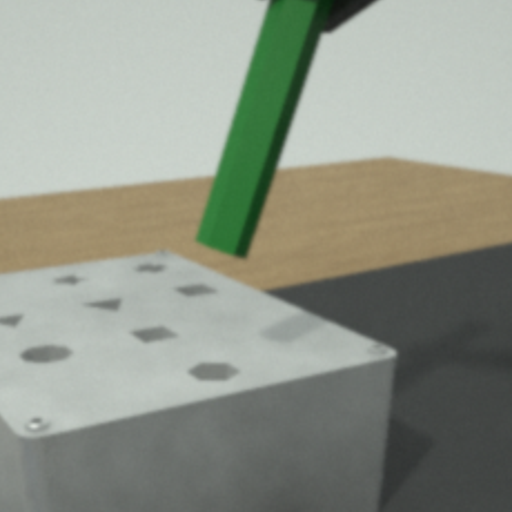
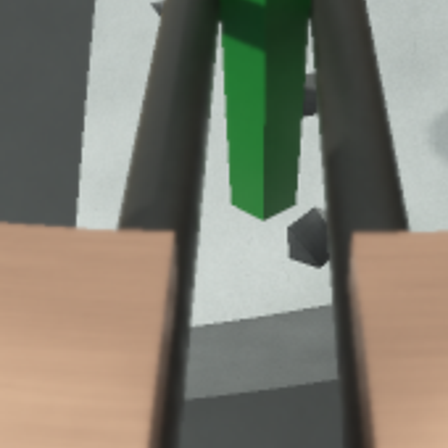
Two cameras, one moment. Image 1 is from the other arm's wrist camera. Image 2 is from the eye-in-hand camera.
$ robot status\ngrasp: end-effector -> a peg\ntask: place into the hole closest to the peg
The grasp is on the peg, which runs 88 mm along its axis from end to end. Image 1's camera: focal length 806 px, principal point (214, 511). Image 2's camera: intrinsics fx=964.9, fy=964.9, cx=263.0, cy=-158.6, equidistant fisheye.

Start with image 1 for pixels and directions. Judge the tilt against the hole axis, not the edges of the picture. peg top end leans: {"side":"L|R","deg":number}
{"side":"R","deg":18.9}

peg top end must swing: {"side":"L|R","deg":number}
{"side":"L","deg":18.9}

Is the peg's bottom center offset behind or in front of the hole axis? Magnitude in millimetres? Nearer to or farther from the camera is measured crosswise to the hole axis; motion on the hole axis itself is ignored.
3 mm in front

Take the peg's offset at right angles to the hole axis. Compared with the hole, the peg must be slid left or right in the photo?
Left

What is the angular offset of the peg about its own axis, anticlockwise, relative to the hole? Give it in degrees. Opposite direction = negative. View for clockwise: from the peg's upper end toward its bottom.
-3.2

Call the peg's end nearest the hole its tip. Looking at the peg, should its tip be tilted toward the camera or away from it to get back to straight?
away
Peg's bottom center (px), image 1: (220, 250)
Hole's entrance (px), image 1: (213, 371)
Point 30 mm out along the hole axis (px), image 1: (212, 262)
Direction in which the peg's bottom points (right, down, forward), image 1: [-0.32, 0.88, 0.36]
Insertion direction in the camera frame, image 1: [0.01, 0.86, 0.51]
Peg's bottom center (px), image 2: (263, 188)
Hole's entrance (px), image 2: (316, 237)
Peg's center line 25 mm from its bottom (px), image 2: (264, 123)
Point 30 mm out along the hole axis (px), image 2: (269, 178)
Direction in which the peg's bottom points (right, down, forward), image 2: [0.00, 0.72, 0.69]
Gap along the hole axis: 34 mm
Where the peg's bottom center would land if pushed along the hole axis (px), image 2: (318, 253)
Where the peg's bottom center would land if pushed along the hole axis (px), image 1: (221, 375)
